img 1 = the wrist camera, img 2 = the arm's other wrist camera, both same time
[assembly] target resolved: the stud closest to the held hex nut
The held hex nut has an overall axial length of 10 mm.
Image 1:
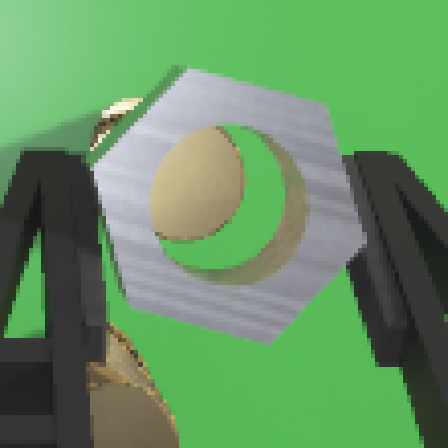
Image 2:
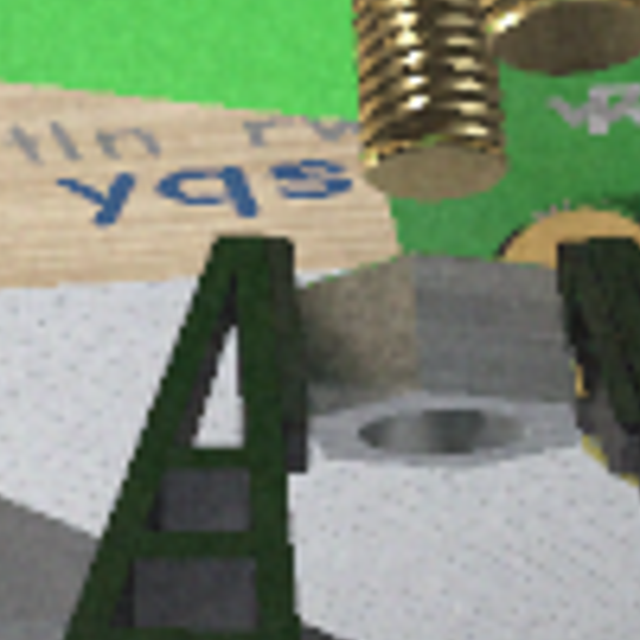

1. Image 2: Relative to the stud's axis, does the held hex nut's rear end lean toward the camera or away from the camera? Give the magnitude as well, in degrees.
0.0 degrees

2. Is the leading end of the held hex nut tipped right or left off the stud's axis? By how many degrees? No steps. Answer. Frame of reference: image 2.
0.0 degrees

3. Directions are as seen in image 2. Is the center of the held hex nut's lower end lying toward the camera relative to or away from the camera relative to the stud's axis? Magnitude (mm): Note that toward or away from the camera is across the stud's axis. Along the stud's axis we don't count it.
Toward, 0.6 mm

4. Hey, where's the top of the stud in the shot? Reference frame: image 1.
[183, 178]

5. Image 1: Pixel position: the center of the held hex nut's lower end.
[210, 193]

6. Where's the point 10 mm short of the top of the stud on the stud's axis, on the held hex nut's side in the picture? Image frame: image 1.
[198, 188]

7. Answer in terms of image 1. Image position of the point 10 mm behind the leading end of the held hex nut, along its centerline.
[228, 205]

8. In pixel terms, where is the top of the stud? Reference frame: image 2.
[435, 174]

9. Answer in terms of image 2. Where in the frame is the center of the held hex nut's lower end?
[433, 298]

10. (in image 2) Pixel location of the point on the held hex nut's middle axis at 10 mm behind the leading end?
[443, 430]

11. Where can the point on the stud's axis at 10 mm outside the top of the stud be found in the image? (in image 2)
[445, 297]

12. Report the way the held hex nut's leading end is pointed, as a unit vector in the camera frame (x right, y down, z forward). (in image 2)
[0.01, -0.86, 0.51]

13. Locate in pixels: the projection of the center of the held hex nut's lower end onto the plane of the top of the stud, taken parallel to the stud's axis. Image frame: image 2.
[423, 172]

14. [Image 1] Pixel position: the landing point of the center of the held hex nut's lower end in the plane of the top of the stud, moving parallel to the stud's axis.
[193, 182]

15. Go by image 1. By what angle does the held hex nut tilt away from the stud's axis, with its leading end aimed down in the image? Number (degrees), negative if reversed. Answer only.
0.0
